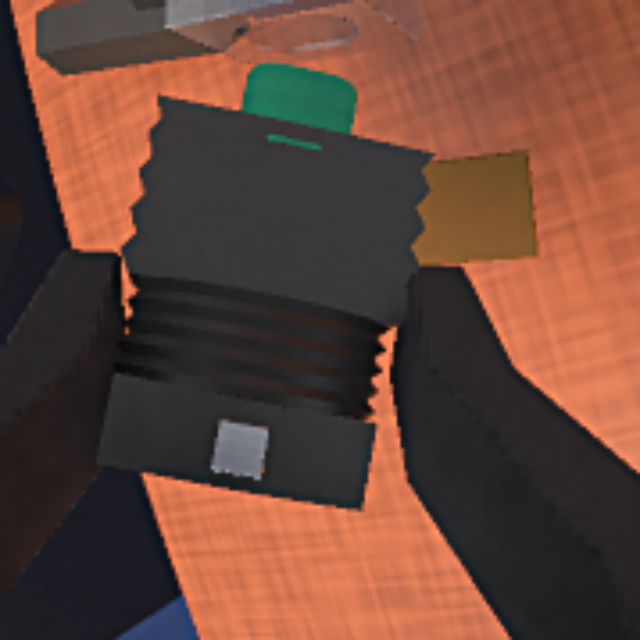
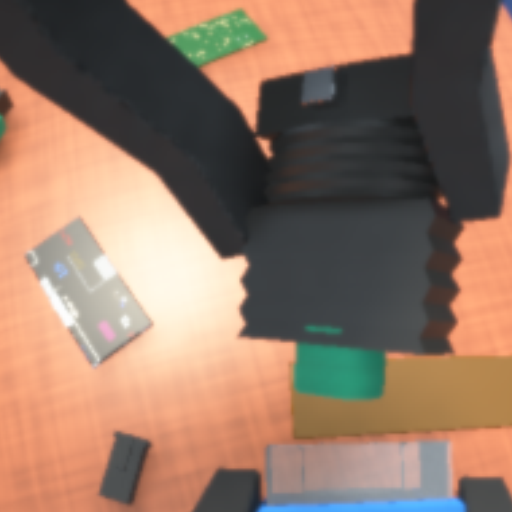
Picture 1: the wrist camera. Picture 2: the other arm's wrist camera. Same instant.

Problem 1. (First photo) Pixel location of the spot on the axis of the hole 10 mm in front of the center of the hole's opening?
x=297, y=98
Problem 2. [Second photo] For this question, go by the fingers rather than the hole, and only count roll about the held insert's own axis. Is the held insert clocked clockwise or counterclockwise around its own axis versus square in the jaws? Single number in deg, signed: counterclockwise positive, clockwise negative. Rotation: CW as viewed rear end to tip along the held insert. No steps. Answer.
-5.0
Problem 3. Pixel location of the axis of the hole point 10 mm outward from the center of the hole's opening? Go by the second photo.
x=350, y=387
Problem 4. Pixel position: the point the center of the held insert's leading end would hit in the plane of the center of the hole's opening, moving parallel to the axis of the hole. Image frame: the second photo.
x=339, y=443
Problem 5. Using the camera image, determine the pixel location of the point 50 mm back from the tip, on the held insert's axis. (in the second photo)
x=357, y=114
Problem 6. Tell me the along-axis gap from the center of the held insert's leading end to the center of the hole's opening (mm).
8.8 mm
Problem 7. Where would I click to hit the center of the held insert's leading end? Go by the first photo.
x=302, y=84
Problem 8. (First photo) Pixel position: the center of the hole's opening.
x=297, y=35
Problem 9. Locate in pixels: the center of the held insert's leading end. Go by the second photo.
x=338, y=393
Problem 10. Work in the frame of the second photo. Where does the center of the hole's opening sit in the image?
x=351, y=443
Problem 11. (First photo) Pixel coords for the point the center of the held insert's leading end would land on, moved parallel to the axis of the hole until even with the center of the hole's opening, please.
x=302, y=27
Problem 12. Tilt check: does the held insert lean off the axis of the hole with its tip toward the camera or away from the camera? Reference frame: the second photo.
away
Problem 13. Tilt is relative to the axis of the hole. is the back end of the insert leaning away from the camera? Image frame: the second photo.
no
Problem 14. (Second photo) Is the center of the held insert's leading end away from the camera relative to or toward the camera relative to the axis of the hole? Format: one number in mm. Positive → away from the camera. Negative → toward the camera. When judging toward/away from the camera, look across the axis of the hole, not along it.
-2.8
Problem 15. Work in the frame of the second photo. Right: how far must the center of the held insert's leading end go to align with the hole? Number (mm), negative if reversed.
2.2
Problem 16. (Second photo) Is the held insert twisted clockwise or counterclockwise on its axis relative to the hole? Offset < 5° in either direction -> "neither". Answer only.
clockwise
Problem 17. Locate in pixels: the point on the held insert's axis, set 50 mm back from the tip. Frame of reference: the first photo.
x=235, y=435
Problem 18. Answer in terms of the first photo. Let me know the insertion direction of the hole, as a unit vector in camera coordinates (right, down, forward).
[0.01, -0.99, 0.11]
